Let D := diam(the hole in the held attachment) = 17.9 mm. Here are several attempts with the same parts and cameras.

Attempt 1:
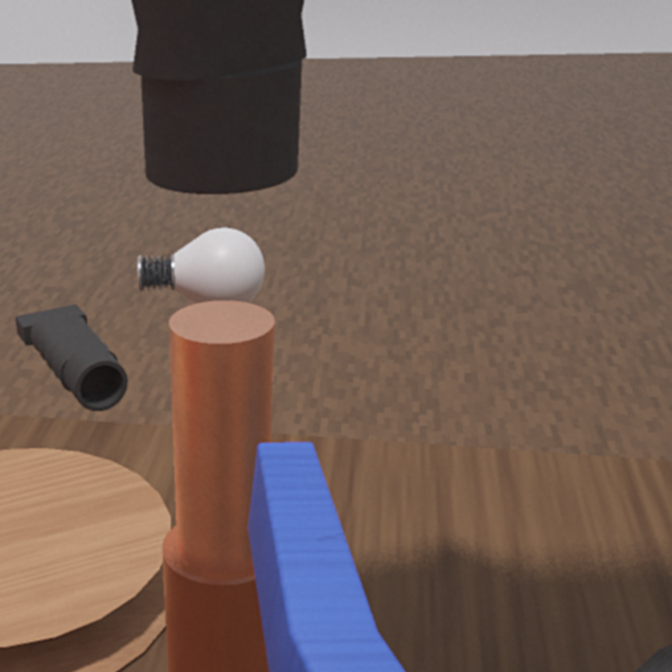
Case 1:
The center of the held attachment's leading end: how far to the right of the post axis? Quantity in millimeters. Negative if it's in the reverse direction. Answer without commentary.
0.0

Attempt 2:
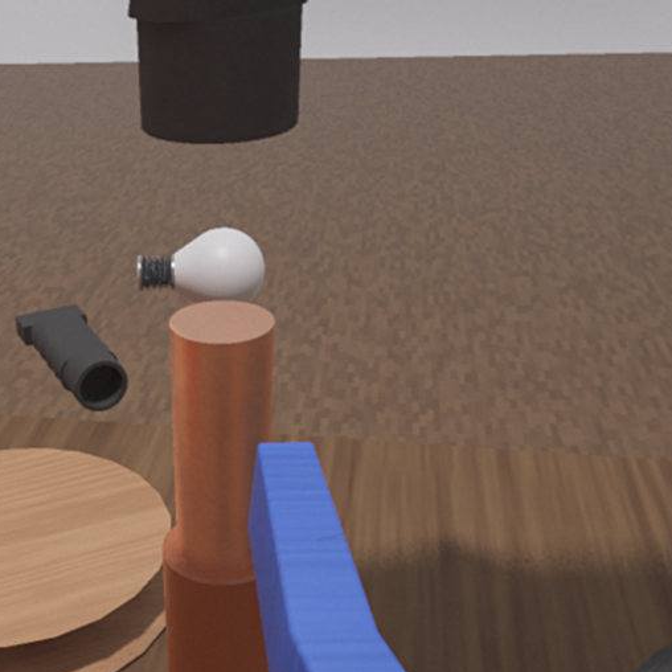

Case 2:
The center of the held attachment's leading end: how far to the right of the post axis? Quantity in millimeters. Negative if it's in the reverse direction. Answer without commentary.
-0.2

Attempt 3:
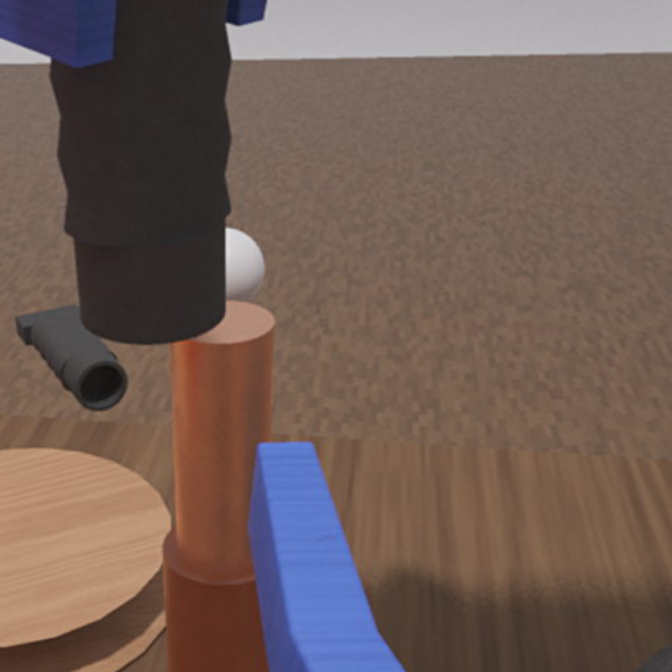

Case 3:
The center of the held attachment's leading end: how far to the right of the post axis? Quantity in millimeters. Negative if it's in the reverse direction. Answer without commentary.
-10.5
